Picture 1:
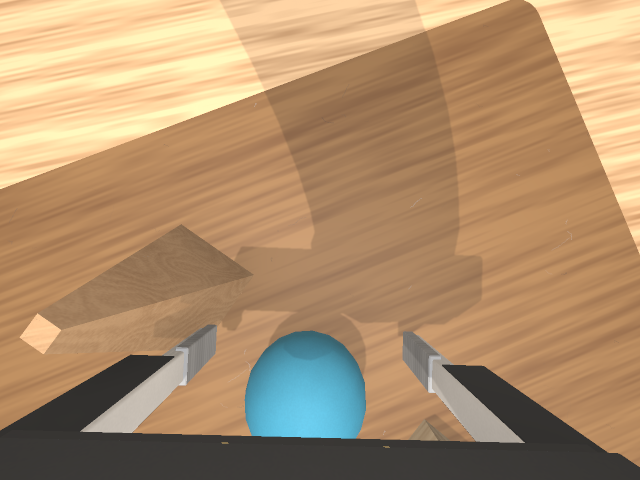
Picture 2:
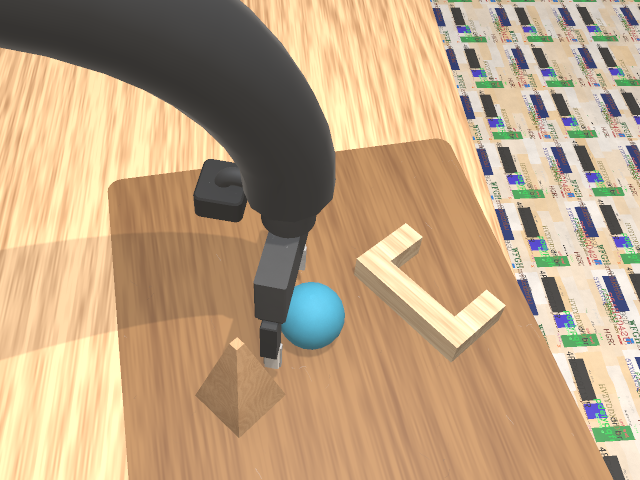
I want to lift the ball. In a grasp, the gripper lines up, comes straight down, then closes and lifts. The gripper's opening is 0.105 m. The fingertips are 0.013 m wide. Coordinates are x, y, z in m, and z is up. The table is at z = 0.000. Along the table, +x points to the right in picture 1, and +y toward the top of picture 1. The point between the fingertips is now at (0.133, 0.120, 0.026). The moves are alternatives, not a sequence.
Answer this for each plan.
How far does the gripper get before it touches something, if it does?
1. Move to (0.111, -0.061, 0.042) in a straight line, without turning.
All the way
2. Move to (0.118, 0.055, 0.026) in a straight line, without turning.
All the way
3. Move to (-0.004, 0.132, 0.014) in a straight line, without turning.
About 0.004 m
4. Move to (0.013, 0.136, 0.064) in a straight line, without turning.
About 0.006 m
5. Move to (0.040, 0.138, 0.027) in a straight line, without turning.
About 0.004 m
